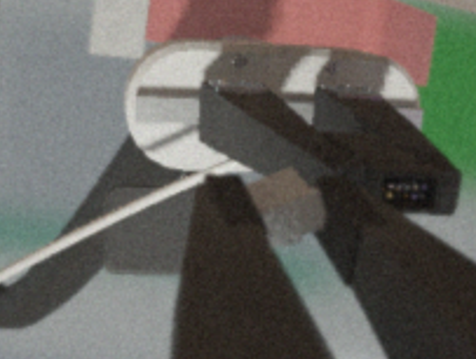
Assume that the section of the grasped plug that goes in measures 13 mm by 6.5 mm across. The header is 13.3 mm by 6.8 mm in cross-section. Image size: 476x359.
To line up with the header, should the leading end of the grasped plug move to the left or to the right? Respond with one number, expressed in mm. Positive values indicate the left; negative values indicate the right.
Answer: -32.6

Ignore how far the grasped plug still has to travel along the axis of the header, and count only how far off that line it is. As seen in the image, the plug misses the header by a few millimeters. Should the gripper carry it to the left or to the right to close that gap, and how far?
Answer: To the right, 32.6 mm

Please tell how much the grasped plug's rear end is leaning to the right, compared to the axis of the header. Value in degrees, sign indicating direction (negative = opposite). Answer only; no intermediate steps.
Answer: 0

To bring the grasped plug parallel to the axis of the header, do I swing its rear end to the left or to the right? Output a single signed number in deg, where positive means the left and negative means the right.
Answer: 0

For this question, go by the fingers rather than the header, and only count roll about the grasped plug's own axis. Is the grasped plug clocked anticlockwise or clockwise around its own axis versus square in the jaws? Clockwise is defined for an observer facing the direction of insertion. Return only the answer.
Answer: anticlockwise

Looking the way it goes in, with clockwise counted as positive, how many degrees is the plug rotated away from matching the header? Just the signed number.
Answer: -23

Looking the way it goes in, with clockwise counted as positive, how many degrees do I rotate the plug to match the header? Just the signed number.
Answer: +23

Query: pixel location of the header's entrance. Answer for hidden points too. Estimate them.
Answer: [409, 193]

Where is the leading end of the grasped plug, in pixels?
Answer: [265, 192]

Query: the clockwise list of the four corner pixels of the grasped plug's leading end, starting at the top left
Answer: [230, 189], [291, 166], [300, 195], [240, 218]

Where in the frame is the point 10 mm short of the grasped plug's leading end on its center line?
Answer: [277, 210]

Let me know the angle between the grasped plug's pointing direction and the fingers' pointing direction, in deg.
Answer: 4

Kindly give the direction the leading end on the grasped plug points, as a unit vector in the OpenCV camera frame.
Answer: [-0.02, -0.34, 0.94]

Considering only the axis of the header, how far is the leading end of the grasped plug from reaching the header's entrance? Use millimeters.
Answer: 1.9 mm

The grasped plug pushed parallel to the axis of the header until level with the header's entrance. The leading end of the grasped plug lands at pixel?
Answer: [263, 189]

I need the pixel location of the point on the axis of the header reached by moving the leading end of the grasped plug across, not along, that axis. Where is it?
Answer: [413, 196]

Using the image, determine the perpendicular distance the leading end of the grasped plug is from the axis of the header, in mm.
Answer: 32.6
